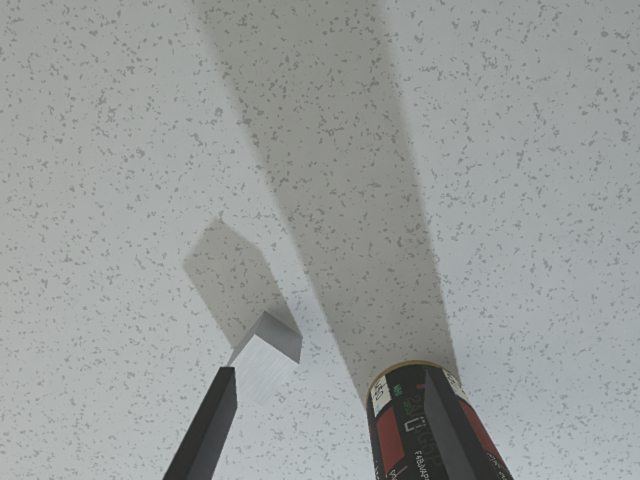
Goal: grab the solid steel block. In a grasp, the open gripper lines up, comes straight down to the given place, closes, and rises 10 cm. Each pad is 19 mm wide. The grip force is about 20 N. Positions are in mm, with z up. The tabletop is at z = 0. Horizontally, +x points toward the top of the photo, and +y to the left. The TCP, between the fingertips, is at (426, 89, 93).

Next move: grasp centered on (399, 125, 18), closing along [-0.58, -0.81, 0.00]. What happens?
It's held firmly, and lifts cleanly.
